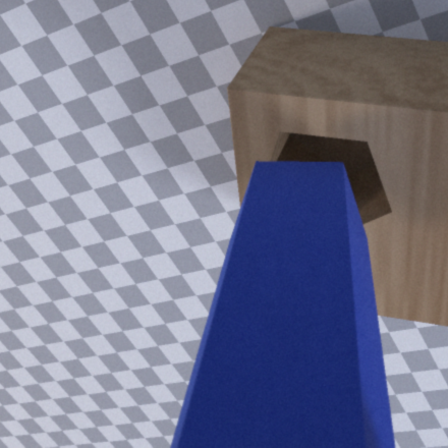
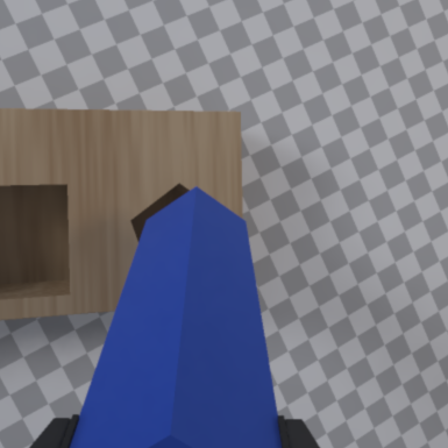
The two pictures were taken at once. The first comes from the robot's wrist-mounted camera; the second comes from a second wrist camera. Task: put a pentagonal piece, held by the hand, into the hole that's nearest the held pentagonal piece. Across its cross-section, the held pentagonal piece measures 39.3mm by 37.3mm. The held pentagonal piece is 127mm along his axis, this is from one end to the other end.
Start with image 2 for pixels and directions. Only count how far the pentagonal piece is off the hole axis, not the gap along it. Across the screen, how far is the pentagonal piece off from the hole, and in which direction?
3.8 mm to the right
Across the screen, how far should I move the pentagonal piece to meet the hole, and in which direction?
3.8 mm to the left
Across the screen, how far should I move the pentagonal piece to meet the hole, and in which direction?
3.8 mm to the left
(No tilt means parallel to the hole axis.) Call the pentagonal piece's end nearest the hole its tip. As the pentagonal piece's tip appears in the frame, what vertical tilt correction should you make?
Tip tilted down
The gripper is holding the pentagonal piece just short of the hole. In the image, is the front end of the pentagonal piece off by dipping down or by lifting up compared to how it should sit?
up
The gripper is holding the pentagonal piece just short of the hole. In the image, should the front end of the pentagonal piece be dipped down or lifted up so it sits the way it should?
down
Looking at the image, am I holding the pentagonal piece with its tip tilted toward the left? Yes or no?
No
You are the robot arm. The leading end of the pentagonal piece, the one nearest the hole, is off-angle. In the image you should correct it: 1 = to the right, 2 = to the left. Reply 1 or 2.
2
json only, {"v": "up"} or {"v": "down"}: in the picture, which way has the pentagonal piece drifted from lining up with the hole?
{"v": "up"}
